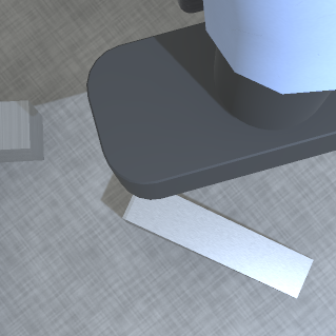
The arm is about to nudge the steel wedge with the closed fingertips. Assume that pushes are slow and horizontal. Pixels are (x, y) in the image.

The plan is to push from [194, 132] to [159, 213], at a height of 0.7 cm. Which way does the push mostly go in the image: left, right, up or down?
down

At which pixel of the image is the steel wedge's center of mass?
[198, 230]

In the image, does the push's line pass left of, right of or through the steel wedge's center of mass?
Left of it

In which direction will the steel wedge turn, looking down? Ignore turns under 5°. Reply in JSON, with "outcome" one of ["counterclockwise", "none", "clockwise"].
{"outcome": "counterclockwise"}
